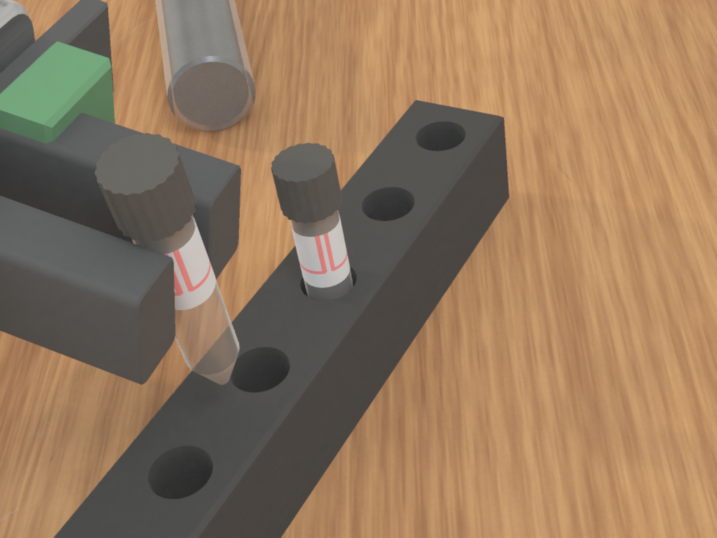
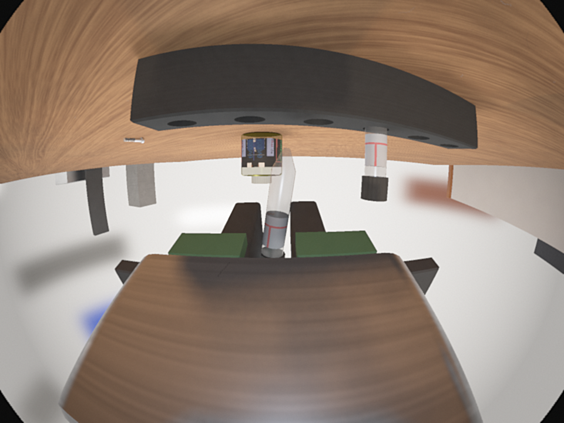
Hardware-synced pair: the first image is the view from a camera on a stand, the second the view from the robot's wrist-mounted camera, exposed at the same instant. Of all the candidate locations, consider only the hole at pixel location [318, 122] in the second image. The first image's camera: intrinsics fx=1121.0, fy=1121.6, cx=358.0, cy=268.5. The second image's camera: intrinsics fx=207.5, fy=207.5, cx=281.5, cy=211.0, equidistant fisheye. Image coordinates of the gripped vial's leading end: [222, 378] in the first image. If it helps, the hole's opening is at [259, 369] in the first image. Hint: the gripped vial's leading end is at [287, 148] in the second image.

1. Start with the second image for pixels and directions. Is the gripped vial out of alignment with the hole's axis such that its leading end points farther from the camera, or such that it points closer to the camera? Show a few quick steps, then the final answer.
Leading end at [287, 148]
50 mm back along its center line: [272, 252]
If it were straight, that would be at [285, 256]
The difference has a component of 2.4 px farther from the camera
At about 0.88 px/mm, that's 2.4 / 0.88 = 2.7 mm
Its tail end leans asin(2.7 / 50) = 3° that way, so its leading end points closer to the camera
Answer: closer

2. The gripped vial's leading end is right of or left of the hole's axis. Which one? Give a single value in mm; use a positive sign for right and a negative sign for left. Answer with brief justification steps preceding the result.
Leading end at [287, 148], hole at [318, 122]
Gap along the axis ≈ 11.8 mm
Pushed straight in, it lands at [287, 121]
Its miss has a component of 31.3 px left
Scale that way ≈ 2.32 px/mm
Offset = 31.3 / 2.32 = 13.5 mm
Answer: -13.5

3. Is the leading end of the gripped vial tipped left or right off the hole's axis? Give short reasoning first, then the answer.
Leading end at [287, 148]
50 mm back along its center line: [272, 252]
If it were straight, that would be at [285, 256]
The difference has a component of 14.5 px left
At about 2.06 px/mm, that's 14.5 / 2.06 = 7.0 mm
Its tail end leans asin(7.0 / 50) = 8° that way, so its leading end points right
Answer: right
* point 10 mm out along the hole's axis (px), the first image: [250, 336]
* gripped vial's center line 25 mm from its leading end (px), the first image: [192, 302]
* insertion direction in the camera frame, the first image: [0.14, 0.73, 0.66]
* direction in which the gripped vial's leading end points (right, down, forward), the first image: [0.13, 0.63, 0.77]
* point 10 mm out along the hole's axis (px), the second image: [318, 144]
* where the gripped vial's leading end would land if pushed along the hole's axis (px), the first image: [235, 417]

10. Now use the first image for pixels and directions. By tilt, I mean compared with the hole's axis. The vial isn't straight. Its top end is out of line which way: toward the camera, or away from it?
toward

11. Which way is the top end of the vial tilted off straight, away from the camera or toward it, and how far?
Toward the camera, 9 degrees
